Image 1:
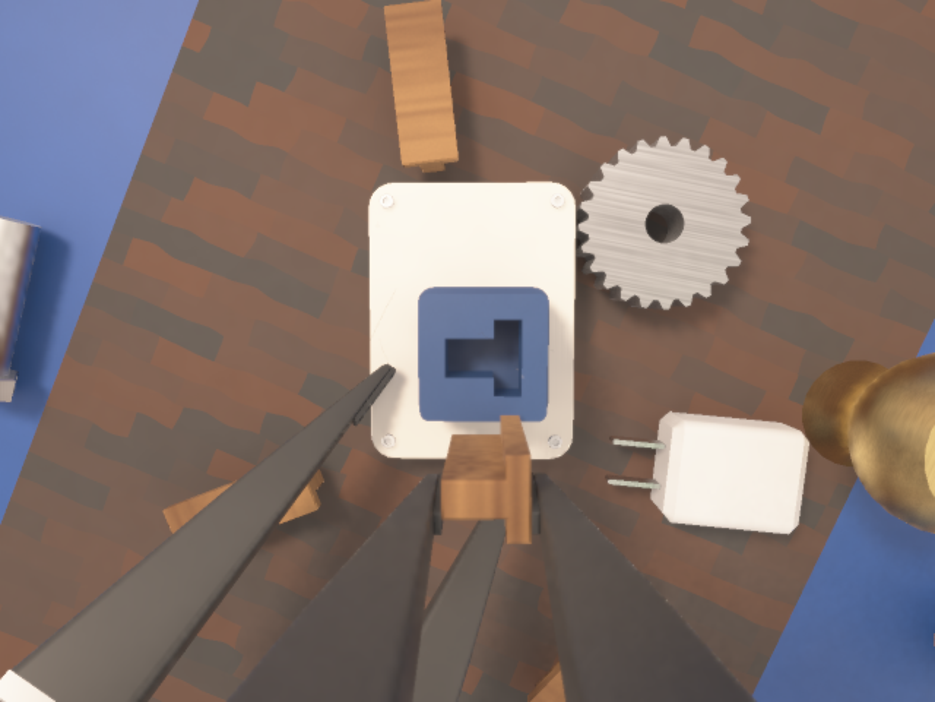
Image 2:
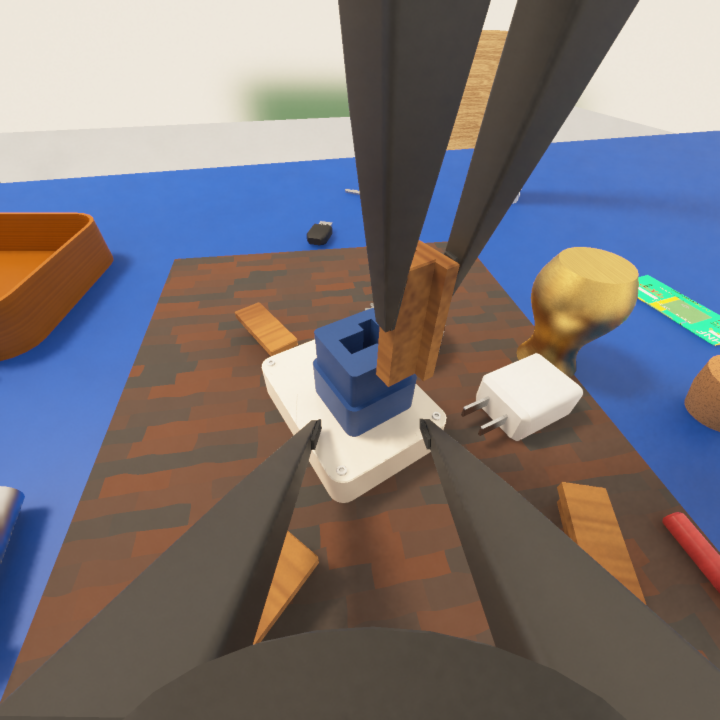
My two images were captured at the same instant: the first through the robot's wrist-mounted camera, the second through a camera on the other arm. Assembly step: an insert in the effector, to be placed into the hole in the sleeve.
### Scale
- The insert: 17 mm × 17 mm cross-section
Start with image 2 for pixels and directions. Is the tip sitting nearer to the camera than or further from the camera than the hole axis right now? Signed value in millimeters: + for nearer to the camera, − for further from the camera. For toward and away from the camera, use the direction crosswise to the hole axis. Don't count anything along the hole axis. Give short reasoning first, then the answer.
Tip at (400, 372), hole at (365, 338)
Gap along the axis ≈ 0.1 mm
Pushed straight in, it lands at (400, 372)
Its miss has a component of 30.6 px nearer to the camera
Scale that way ≈ 1.75 px/mm
Offset = 30.6 / 1.75 = 17.5 mm
So: 17.5
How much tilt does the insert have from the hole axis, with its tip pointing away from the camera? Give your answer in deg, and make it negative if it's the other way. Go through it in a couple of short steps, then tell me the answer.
If it were straight, the insert would be seen about 44° from end-on
It's seen about 44° from end-on
Its tail end leans 44 - 44 = 0°
So: 0
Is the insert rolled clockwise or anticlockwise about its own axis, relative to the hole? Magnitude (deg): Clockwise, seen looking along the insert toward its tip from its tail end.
anticlockwise, 1 deg
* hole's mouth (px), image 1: (483, 358)
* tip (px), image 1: (485, 448)
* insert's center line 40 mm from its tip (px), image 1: (486, 491)
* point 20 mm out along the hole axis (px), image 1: (483, 365)
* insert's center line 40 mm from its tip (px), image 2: (413, 279)
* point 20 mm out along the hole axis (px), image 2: (366, 298)
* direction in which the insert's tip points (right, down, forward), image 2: [-0.02, 0.71, 0.70]
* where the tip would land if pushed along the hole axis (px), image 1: (485, 448)
